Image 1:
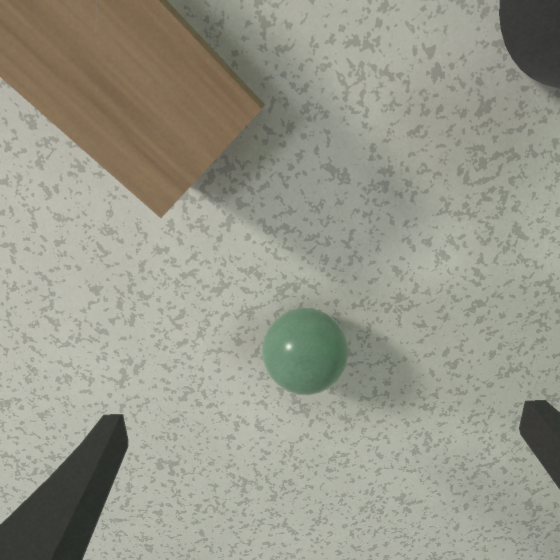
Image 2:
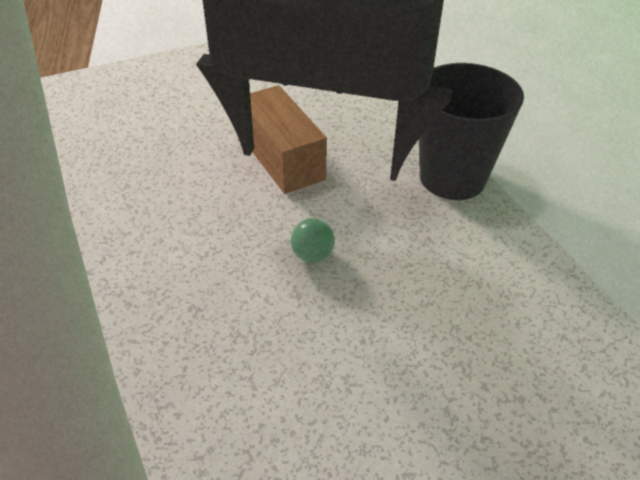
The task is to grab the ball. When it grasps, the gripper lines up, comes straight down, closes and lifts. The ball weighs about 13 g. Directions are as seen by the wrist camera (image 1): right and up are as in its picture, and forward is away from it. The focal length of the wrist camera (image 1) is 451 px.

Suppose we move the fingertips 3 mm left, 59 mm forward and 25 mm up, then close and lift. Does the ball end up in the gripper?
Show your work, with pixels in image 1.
Open fingertips: (169, 313) and (433, 304)
Their height above the table: 15 mm
Way in: clear.
The fingers overlap it by 14 mm from their tips.
They meet a corner or a slope.
That's too steep for friction to hold.
Answer: No.
